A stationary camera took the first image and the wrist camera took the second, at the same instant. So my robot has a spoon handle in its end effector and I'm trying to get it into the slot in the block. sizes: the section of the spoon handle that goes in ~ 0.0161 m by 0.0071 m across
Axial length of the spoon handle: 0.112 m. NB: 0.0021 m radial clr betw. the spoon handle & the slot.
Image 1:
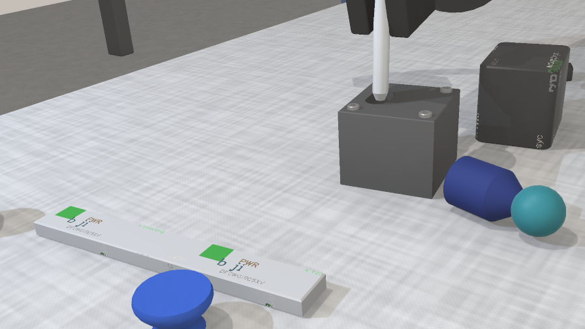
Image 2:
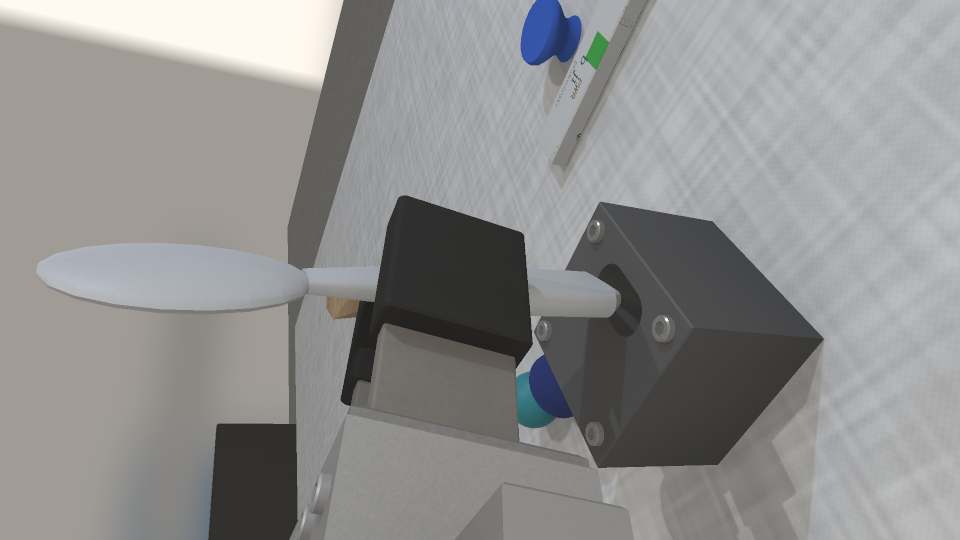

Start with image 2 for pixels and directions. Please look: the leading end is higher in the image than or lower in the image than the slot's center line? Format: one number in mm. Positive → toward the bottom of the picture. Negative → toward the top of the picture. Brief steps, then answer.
Leading end at [608, 294], slot at [617, 299]
Gap along the axis ≈ 0.6 mm
Pushed straight in, it lands at [610, 294]
Its miss has a component of 3.6 px toward the top of the picture
Scale that way ≈ 4.26 px/mm
Offset = 3.6 / 4.26 = 0.8 mm
Final answer: -0.8
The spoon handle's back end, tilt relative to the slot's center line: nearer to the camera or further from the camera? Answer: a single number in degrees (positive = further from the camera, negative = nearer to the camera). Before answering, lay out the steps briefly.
Leading end at [608, 294]
50 mm back along its center line: [411, 285]
If it were straight, that would be at [406, 273]
The difference has a component of 5.6 px nearer to the camera
At about 1.51 px/mm, that's 5.6 / 1.51 = 3.7 mm
Its back end leans asin(3.7 / 50) = 4° that way, so its leading end points further from the camera
Final answer: -4
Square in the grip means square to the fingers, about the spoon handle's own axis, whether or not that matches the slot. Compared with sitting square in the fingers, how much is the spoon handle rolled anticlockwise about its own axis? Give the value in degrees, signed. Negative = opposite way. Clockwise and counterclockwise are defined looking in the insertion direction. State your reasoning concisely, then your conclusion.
Across its leading end, its midline runs from [605, 302] to [610, 286]
Square in the fingers, that would run from [603, 300] to [612, 288]
So it's rolled about 25° anticlockwise
Final answer: 25
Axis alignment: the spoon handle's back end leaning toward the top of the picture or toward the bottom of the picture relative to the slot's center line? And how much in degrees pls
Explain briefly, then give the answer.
Leading end at [608, 294]
50 mm back along its center line: [411, 285]
If it were straight, that would be at [406, 273]
The difference has a component of 11.9 px toward the bottom of the picture
At about 4.94 px/mm, that's 11.9 / 4.94 = 2.4 mm
Its back end leans asin(2.4 / 50) = 3° that way, so its leading end points toward the top of the picture
Final answer: Down, 3 degrees
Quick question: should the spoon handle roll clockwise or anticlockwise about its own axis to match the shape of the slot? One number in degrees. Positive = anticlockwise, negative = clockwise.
-17
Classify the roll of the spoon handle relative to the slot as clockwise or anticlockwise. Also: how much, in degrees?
Anticlockwise, 17 degrees
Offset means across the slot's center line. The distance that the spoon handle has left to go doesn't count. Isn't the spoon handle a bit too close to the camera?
No
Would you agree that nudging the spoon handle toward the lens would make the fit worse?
No
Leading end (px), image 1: [380, 98]
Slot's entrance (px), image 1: [380, 97]
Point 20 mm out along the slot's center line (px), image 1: [380, 56]
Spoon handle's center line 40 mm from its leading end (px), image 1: [382, 11]
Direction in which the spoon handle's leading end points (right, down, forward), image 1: [0.03, 0.94, 0.35]
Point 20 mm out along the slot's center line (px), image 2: [542, 291]
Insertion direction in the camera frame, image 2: [0.91, 0.10, 0.40]
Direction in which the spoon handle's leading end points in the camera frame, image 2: [0.88, 0.05, 0.47]
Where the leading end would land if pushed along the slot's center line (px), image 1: [380, 99]
